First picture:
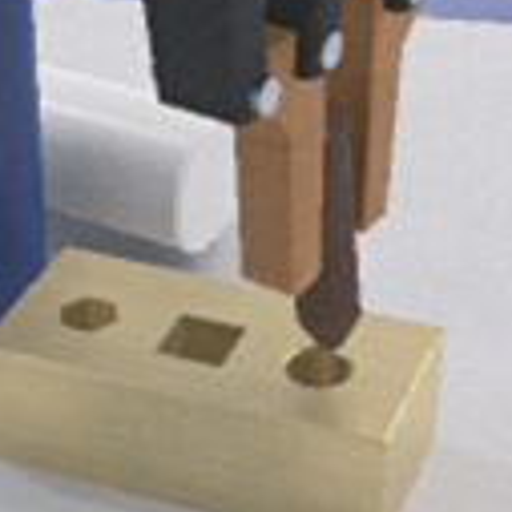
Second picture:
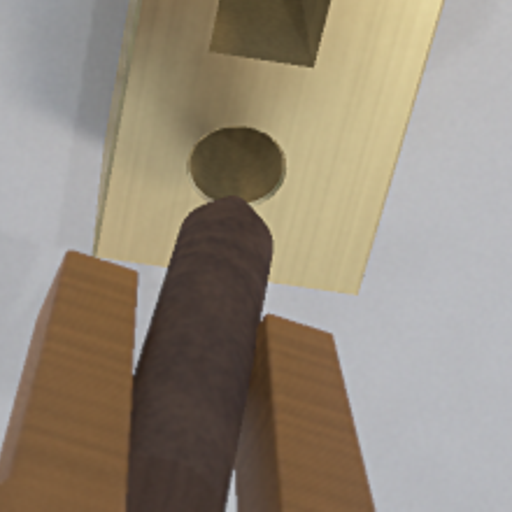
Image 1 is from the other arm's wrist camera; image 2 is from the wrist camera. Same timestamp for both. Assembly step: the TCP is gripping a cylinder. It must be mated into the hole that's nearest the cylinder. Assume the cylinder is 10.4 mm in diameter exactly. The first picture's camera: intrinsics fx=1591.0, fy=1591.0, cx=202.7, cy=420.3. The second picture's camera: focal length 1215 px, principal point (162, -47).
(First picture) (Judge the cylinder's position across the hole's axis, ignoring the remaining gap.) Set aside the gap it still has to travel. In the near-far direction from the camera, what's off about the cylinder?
It's too near the camera.
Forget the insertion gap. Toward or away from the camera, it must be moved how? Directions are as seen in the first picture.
Away from the camera
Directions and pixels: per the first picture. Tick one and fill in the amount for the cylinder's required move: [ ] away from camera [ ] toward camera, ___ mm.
Away from camera, 0.8 mm
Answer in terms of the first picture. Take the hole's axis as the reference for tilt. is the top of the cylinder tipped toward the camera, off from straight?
yes
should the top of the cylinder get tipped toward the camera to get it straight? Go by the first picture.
no
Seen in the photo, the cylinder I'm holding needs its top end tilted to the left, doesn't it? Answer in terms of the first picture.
No
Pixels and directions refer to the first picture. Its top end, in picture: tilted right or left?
left
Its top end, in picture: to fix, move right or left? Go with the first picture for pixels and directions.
right
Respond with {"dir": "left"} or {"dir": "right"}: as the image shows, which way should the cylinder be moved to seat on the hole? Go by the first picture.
{"dir": "left"}
